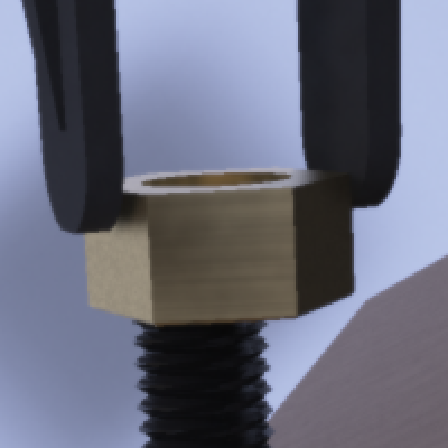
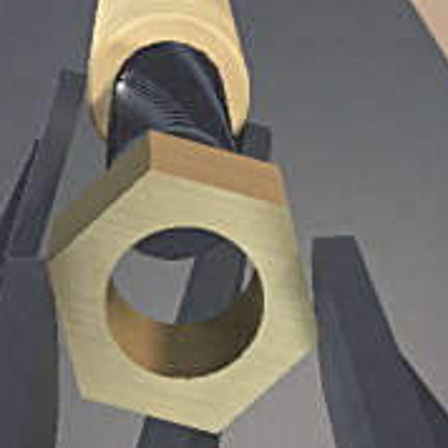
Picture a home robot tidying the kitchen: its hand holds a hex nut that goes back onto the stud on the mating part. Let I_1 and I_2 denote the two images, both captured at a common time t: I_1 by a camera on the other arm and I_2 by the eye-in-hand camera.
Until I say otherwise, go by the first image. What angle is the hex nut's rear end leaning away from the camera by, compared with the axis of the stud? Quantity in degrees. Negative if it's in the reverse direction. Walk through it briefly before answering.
If it were straight, the hex nut would be seen about 83° from end-on
It's seen about 80° from end-on
Its rear end leans 83 - 80 = 3° nearer to the camera, so its leading end points further from the camera
So: -3
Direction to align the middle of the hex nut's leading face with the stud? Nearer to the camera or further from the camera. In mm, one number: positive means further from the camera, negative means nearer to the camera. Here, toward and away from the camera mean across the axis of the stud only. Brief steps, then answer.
The first image: leading end at (221, 302), stud at (198, 304)
The second image: leading end at (181, 253), stud at (173, 194)
Let g be the gap along the axis, d the offset away from the first image's camera, and s the offset to the right in the first image
s ≈ 2.0 mm
In the first image it looks 0.0 mm out along the axis: 0.99 g + 0.13 d = 0.0
In the second image it looks 4.8 mm out along the axis: 0.29 g - 0.9 d + 0.33 s = 4.8
Solving: g = 0.6 mm, d = -4.4 mm
So: 4.4
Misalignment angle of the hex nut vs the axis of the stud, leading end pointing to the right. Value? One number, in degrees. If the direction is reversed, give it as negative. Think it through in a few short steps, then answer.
Leading end at (221, 302)
10 mm back along its center line: (216, 182)
If it were straight, that would be at (214, 181)
The difference has a component of 2.0 px to the right
At about 12.17 px/mm, that's 2.0 / 12.17 = 0.2 mm
Its rear end leans asin(0.2 / 10) = 1° that way, so its leading end points to the left
So: -1
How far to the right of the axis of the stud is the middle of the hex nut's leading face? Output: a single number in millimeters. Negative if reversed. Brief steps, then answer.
Leading end at (221, 302), stud at (198, 304)
Gap along the axis ≈ 0.6 mm
Pushed straight on, it lands at (222, 309)
Its miss has a component of 23.5 px to the right
Scale that way ≈ 11.78 px/mm
Offset = 23.5 / 11.78 = 2.0 mm
So: 2.0
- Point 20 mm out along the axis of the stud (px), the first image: (183, 69)
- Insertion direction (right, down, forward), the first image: [0.06, 0.99, 0.15]
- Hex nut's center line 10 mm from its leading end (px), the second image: (184, 302)
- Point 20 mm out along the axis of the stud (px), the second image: (178, 278)
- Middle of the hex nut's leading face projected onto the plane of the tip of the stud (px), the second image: (181, 251)
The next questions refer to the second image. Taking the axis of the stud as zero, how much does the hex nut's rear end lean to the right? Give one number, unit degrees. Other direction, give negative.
0
